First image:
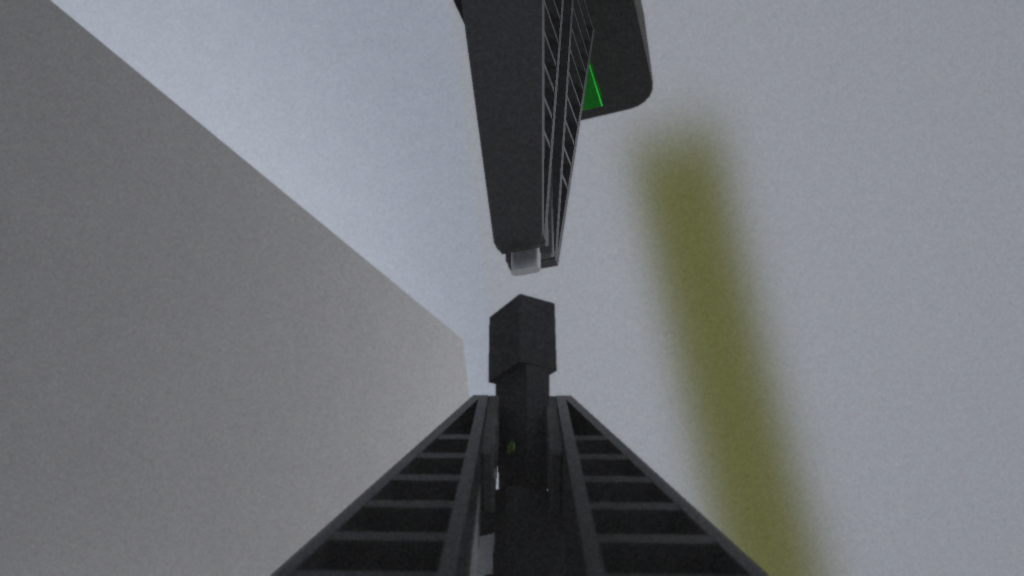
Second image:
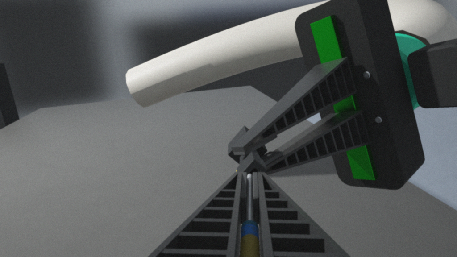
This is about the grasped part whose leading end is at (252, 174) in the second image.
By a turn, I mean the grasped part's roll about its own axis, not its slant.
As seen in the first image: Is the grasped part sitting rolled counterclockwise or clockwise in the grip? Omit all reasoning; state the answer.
clockwise
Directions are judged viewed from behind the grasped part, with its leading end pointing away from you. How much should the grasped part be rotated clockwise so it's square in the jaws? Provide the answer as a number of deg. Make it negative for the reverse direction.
-31
